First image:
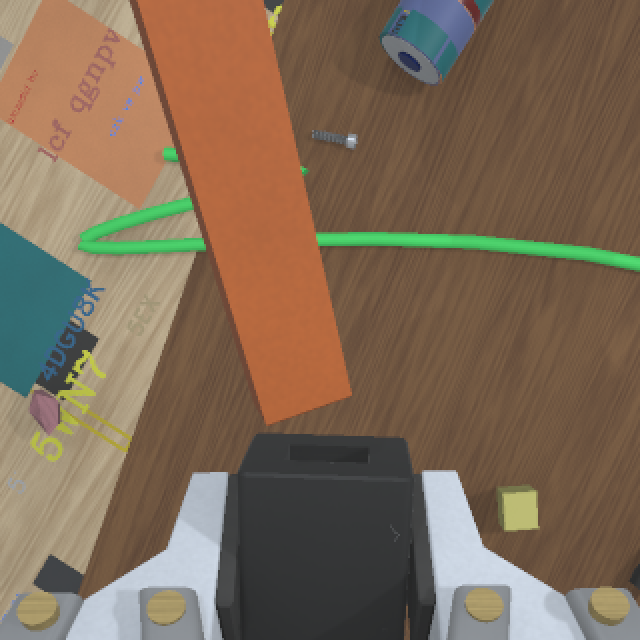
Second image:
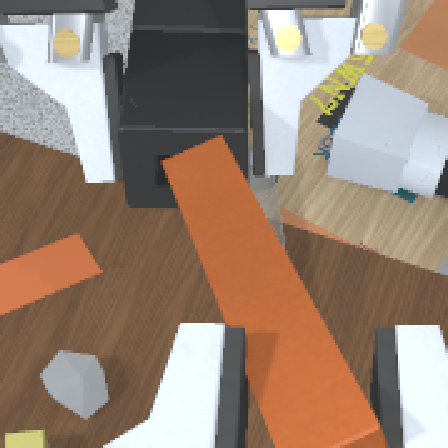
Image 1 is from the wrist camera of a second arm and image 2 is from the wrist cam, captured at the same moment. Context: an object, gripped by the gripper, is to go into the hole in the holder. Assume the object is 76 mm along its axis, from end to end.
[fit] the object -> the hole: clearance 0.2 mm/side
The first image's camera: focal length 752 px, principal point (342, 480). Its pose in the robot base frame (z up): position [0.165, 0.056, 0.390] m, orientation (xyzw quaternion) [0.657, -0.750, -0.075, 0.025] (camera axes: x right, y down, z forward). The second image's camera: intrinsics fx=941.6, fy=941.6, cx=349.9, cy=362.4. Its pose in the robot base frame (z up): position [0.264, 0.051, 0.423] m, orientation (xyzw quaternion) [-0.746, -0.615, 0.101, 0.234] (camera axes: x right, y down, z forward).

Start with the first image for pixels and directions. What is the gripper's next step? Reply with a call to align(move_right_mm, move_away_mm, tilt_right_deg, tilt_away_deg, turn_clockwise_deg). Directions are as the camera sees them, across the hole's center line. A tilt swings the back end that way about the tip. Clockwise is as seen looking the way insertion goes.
align(3.3, 8.8, 14, 14, 19)
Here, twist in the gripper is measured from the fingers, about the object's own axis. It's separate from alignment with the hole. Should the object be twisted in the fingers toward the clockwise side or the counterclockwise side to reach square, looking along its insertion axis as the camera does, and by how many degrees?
the clockwise side, 19 degrees
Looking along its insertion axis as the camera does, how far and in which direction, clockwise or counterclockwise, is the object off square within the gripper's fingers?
It's 19° counterclockwise off square in the fingers.
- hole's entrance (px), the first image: (328, 453)
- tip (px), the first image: (302, 401)
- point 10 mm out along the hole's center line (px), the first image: (329, 379)
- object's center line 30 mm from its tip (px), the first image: (230, 132)
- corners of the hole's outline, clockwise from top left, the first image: (289, 444), (368, 447), (369, 462), (284, 460)
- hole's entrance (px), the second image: (185, 171)
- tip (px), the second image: (198, 164)
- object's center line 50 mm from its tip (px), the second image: (276, 330)
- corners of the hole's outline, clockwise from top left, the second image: (152, 155), (216, 156), (217, 186), (155, 185)
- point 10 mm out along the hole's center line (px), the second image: (183, 208)
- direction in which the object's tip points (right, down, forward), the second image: [-0.31, -0.57, 0.76]
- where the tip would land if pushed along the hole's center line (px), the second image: (200, 129)
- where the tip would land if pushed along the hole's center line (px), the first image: (301, 475)
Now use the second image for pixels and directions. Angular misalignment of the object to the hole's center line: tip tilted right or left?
left
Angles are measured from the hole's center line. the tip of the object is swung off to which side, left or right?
left
